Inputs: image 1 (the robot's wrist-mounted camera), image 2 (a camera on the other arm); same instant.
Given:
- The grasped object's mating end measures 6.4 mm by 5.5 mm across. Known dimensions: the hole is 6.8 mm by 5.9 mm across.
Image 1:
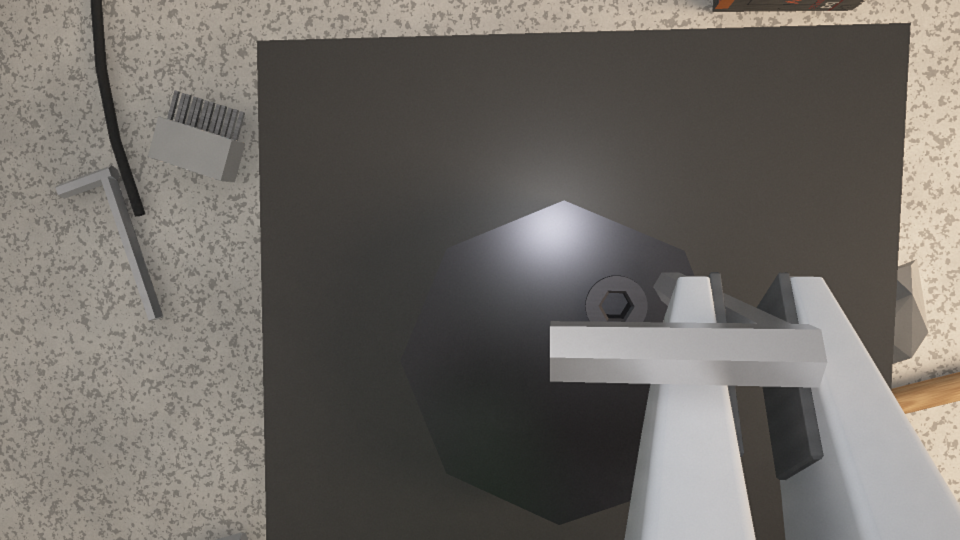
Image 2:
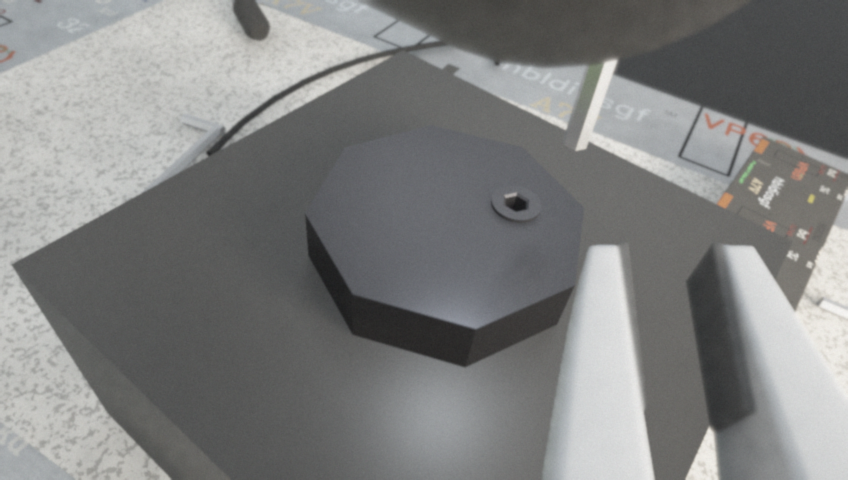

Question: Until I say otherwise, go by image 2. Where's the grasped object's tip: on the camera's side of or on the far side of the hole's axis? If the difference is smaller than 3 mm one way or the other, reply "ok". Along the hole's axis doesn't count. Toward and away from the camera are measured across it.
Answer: Far side
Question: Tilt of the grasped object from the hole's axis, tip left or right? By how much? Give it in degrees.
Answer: Right, 1 degree
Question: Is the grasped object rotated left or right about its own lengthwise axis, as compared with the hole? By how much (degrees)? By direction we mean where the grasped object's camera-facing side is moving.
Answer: Right, 1 degree
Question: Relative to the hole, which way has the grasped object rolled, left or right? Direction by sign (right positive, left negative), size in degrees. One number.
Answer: 1
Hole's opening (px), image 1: (616, 306)
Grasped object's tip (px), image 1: (669, 286)
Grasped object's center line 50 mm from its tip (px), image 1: (742, 331)
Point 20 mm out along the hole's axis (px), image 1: (626, 319)
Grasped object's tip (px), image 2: (574, 144)
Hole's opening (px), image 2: (516, 202)
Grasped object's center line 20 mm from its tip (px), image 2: (597, 73)
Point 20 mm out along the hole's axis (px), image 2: (533, 144)
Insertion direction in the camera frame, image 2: [-0.10, 0.68, 0.73]
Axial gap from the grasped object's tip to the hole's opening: 20.5 mm
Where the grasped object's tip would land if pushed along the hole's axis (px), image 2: (553, 203)
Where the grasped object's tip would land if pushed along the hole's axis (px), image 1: (652, 277)
